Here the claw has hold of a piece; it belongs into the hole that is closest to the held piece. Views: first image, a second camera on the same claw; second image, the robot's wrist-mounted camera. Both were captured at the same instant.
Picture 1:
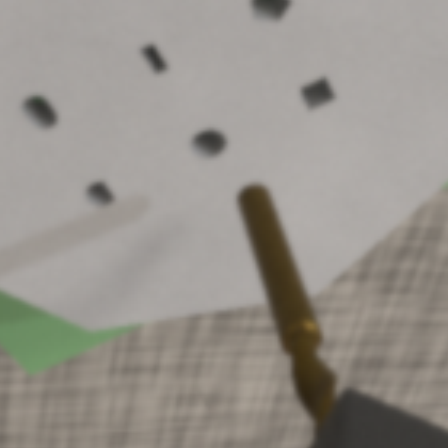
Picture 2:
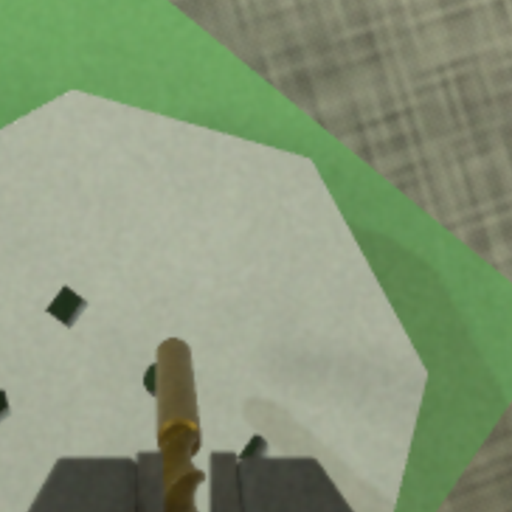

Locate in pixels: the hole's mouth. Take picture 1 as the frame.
x=208, y=144
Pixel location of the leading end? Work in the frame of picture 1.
x=253, y=197
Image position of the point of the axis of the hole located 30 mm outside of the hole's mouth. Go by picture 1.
x=265, y=377
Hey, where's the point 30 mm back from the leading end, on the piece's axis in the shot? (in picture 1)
x=318, y=389
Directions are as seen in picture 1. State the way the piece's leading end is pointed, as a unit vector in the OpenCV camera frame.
[-0.22, -0.41, 0.89]
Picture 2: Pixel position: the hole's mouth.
x=161, y=379
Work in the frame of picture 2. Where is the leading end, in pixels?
x=173, y=354
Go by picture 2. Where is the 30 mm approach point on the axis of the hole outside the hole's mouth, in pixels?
x=242, y=443
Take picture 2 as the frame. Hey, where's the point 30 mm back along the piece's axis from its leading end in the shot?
x=181, y=469
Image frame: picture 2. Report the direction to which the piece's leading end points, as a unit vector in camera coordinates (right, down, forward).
[0.00, -0.07, 1.00]
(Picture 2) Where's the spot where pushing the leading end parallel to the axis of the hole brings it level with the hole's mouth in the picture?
x=157, y=344
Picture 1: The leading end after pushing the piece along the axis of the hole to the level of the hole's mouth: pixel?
x=240, y=150
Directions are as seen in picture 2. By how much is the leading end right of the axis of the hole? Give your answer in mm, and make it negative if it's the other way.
-0.4
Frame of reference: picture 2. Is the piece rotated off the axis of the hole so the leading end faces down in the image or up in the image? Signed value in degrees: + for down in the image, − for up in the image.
-7
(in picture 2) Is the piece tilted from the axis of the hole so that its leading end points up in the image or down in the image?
Up
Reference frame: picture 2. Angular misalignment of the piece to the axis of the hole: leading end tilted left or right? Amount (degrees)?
Right, 11°
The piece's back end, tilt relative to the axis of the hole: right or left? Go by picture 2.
Left
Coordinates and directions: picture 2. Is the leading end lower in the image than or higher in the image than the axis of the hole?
Higher
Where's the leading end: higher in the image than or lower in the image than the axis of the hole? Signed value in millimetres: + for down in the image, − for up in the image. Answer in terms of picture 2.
-3.5
